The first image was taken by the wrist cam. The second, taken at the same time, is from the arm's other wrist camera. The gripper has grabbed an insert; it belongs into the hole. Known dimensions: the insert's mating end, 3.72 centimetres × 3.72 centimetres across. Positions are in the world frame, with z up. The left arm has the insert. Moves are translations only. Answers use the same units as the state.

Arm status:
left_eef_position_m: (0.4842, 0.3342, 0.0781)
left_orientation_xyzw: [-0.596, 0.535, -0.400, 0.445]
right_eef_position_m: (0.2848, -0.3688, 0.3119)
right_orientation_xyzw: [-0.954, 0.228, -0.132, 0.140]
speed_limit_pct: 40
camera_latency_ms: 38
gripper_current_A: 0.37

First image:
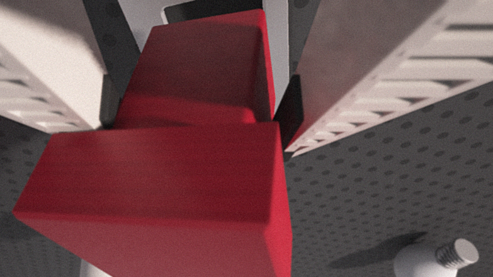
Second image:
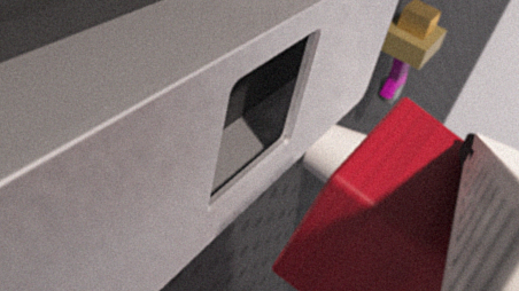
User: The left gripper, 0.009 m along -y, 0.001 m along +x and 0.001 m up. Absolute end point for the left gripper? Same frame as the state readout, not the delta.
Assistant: (0.4852, 0.3252, 0.0791)

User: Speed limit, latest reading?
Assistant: 40%

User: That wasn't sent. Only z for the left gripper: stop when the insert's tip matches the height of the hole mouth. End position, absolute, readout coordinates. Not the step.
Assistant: (0.4842, 0.3342, 0.0535)
